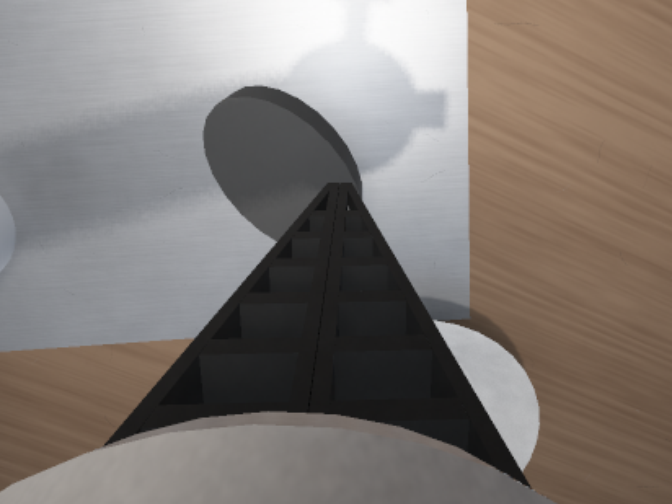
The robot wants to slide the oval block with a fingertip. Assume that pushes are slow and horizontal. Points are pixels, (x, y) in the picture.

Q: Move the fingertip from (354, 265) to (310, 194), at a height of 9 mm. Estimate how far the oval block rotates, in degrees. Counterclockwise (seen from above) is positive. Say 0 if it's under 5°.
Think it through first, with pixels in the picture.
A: In the picture, it goes mostly up.
The center of mass is at (289, 168).
The push's line passes through the center of mass.
Pushing up, through the center of mass, slides it with almost no turn.
Answer: 0
